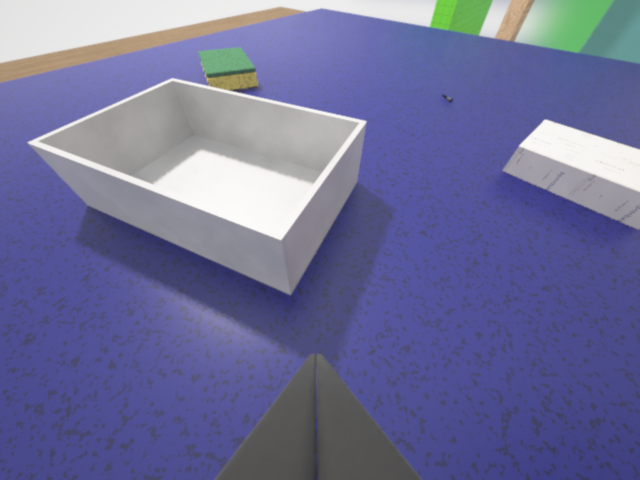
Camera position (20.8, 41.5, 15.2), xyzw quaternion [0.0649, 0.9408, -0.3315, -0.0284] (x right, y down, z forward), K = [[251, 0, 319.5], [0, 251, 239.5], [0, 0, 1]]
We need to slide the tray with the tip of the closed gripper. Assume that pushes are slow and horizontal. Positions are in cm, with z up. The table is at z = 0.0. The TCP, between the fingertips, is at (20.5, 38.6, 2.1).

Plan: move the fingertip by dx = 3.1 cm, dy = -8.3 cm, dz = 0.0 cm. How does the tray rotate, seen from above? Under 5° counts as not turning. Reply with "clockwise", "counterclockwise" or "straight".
counterclockwise
